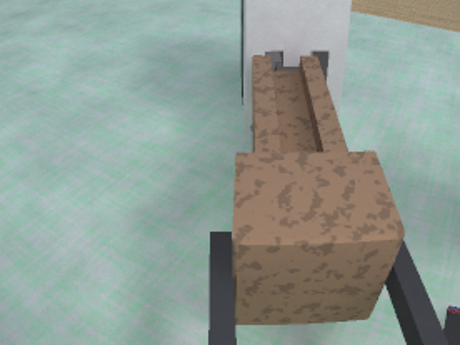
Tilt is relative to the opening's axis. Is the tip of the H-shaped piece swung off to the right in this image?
Yes.

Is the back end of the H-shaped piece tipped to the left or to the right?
left

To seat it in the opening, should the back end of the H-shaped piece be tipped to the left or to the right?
right

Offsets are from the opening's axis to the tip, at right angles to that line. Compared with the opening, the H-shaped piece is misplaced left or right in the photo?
Left
